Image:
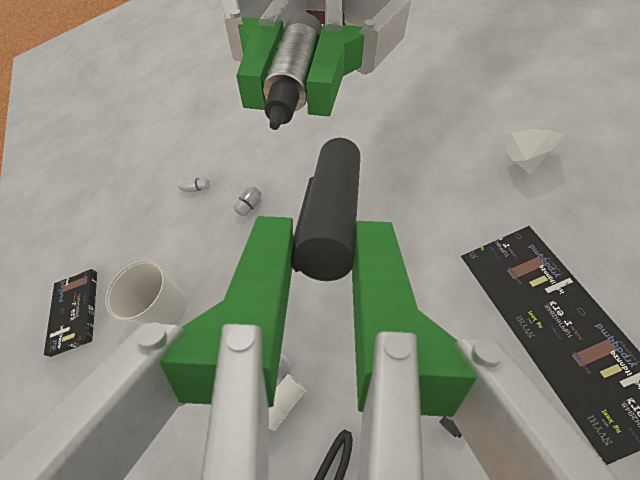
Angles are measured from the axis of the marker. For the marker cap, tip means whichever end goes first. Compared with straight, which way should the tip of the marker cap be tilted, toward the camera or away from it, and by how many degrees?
Toward the camera, 17°
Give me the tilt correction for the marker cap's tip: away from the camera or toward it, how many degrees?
Toward the camera, 17°
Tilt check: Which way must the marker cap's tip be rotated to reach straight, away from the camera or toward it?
The tip must be rotated 17° toward the camera.
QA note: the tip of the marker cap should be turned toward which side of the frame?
Left
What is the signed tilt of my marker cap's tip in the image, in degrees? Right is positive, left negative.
2°
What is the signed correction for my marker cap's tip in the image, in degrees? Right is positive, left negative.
-2°
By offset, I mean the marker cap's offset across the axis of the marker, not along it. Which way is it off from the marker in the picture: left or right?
Right
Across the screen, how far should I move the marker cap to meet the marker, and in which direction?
25 mm to the left
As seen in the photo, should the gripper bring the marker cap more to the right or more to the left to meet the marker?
It should bring it more to the left.
